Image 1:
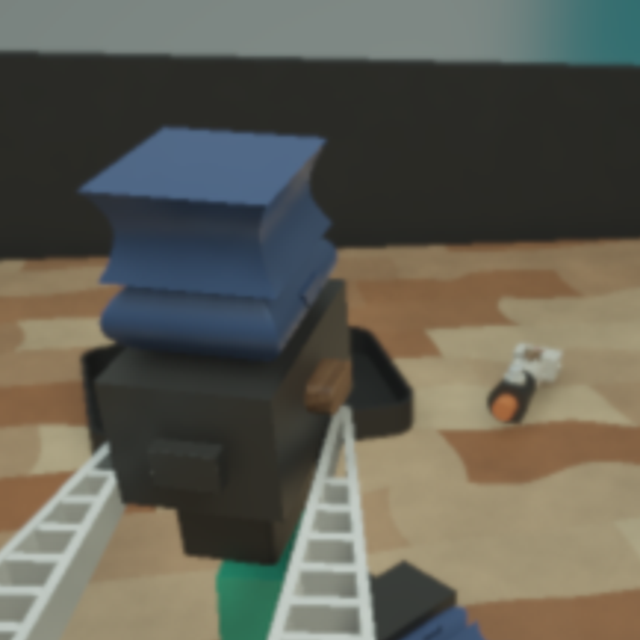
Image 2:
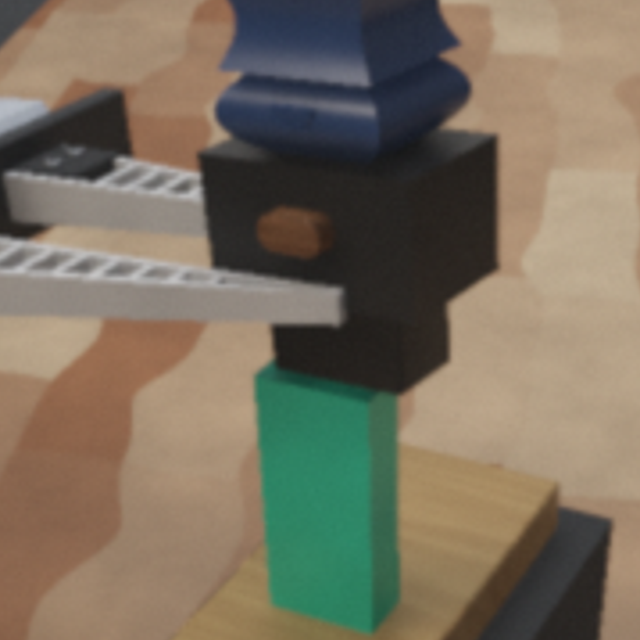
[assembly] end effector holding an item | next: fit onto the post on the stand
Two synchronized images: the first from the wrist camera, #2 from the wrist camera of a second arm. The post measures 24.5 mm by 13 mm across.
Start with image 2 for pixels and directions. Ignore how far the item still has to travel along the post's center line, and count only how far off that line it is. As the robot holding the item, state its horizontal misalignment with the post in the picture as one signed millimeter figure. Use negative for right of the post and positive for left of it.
-6.9 mm
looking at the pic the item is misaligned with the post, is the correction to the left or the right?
to the left
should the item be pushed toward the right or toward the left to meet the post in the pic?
toward the left
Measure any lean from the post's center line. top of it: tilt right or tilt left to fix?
right
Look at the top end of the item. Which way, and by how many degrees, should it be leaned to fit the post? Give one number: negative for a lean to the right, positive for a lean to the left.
-3°
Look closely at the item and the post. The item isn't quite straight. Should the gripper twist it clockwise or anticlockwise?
anticlockwise
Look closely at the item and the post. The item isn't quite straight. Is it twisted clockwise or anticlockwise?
clockwise
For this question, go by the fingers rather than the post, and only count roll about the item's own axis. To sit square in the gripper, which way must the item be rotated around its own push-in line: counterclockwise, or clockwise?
It must be rotated counterclockwise, by 7 degrees.
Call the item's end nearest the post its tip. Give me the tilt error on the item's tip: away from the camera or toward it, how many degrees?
Toward the camera, 5°
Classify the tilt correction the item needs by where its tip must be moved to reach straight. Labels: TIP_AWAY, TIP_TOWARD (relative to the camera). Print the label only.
TIP_AWAY
